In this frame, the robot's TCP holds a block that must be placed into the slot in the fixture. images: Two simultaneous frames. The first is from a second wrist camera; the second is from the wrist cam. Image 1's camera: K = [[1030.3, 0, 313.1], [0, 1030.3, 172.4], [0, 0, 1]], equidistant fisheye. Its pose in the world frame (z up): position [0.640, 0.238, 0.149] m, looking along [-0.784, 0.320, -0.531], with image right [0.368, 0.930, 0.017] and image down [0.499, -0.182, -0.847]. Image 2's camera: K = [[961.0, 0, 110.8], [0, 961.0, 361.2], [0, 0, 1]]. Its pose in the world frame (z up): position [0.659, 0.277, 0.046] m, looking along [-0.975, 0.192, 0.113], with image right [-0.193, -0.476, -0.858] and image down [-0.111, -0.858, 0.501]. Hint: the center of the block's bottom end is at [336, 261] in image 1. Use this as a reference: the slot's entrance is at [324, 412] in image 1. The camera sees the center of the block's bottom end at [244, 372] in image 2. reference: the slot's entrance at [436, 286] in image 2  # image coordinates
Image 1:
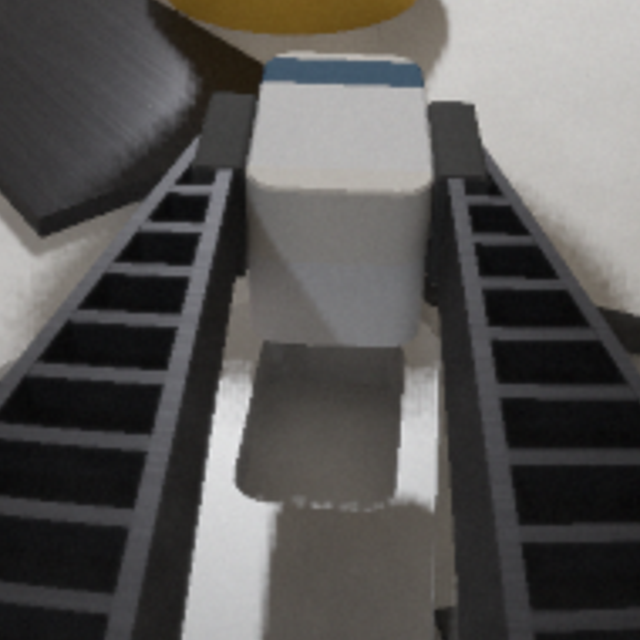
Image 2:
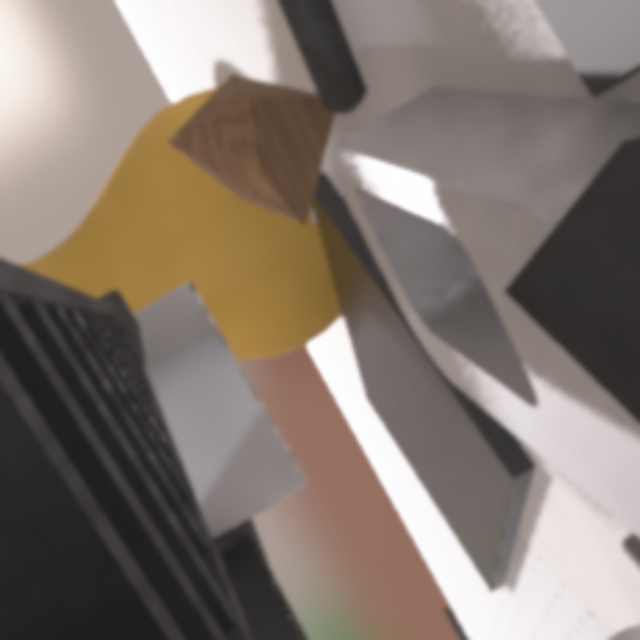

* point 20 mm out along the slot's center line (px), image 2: [310, 358]
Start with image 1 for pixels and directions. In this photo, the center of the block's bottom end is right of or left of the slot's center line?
right
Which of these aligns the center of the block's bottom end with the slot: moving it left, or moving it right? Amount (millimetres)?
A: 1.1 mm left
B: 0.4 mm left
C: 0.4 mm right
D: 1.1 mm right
A
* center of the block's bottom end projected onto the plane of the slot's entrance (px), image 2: [418, 272]
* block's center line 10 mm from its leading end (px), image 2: [186, 405]
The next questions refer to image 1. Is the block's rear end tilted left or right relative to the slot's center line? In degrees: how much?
0.0°
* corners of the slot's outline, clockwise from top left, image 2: [347, 182], [458, 230], [550, 421], [420, 325]
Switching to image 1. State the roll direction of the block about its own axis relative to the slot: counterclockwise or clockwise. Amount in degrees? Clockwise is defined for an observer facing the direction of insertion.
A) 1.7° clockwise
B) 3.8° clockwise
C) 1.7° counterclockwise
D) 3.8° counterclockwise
D
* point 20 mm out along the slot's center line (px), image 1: [327, 328]
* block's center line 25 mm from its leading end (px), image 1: [341, 129]
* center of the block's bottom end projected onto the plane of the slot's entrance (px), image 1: [331, 388]
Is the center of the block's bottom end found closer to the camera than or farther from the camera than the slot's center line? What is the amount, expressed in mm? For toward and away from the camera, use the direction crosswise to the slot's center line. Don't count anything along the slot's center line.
farther, 6.4 mm
